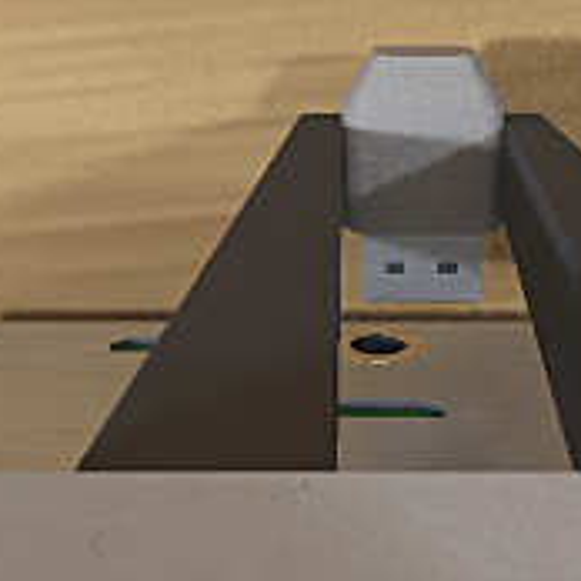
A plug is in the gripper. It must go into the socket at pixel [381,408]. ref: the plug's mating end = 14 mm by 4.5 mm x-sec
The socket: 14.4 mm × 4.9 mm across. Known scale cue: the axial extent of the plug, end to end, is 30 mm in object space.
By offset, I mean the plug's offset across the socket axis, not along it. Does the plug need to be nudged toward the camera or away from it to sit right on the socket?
Toward it
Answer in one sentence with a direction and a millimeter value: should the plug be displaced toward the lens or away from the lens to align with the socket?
It should be displaced 12.5 mm toward the lens.
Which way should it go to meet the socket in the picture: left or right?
Left
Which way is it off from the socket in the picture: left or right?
Right
